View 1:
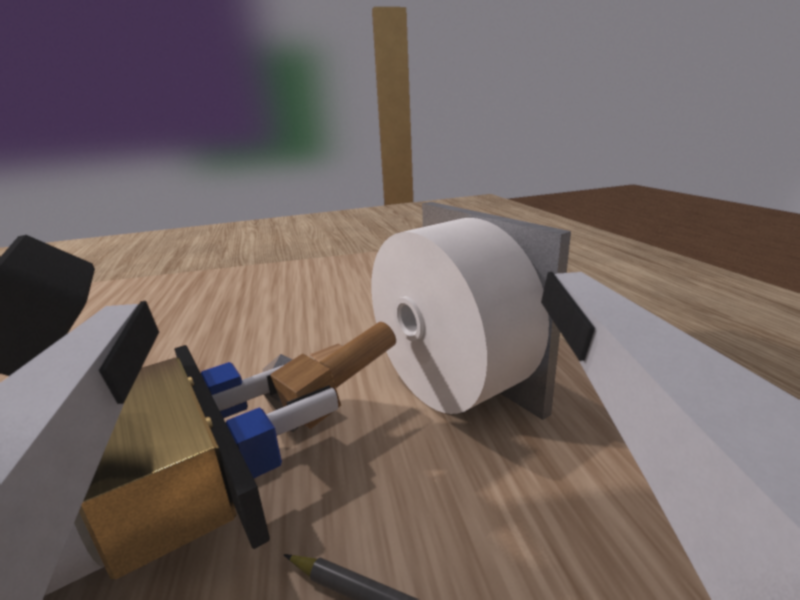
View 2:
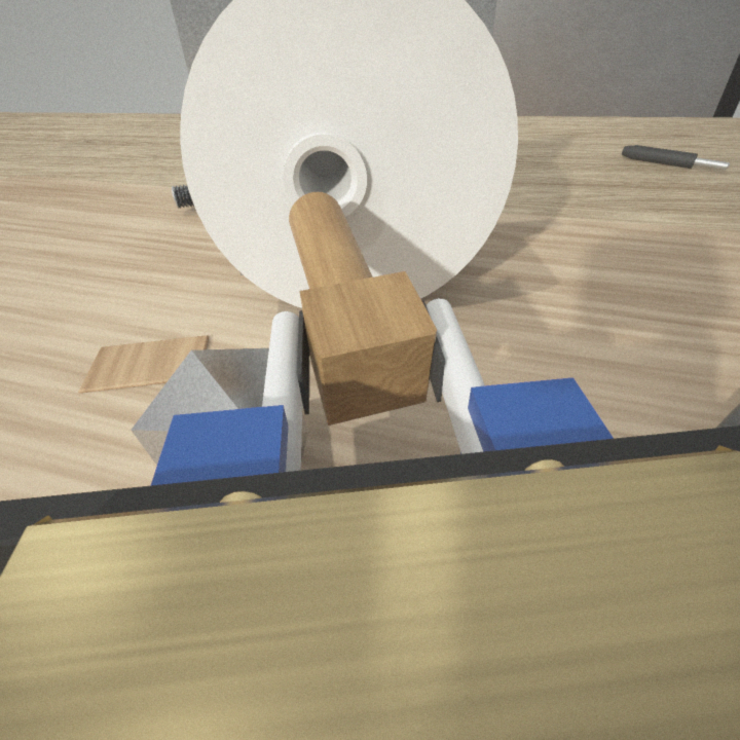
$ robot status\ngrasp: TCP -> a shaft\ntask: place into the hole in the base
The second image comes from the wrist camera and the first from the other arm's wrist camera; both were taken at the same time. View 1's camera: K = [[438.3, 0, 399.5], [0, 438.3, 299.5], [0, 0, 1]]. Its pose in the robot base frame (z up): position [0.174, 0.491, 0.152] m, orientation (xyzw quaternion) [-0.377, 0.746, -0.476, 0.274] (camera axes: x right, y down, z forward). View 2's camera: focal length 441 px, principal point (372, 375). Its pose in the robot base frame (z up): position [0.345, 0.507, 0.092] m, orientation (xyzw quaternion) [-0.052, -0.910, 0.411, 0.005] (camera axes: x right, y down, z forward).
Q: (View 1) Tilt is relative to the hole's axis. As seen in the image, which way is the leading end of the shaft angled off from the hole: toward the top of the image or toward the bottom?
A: top
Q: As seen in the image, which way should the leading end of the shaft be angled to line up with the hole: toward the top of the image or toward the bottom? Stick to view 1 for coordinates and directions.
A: bottom
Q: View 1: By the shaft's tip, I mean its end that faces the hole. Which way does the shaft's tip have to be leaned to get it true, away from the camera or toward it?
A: Toward
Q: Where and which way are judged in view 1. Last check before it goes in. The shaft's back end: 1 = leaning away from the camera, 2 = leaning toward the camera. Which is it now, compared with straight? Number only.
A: 2
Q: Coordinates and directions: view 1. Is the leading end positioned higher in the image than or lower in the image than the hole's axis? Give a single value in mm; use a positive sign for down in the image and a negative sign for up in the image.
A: +4
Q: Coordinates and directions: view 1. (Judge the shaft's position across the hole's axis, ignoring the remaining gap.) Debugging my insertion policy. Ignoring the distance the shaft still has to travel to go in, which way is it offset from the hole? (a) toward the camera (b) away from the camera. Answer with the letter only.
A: b
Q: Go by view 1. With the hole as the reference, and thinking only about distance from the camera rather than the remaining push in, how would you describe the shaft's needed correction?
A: Closer to the camera
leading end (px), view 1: (386, 333)
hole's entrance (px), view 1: (406, 319)
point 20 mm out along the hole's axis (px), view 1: (374, 330)
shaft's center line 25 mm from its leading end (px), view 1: (350, 359)
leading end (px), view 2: (315, 218)
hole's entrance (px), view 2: (325, 180)
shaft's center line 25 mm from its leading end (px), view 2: (336, 271)
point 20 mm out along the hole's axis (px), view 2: (327, 206)
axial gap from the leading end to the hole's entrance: 11 mm
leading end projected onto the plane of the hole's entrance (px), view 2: (315, 203)
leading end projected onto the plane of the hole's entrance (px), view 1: (403, 327)
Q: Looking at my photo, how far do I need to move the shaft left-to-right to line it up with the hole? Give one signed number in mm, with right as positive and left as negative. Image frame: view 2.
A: +3 mm
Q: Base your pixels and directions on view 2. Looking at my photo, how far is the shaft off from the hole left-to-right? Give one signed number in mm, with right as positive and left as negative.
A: -3 mm
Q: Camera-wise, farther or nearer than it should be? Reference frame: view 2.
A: Farther
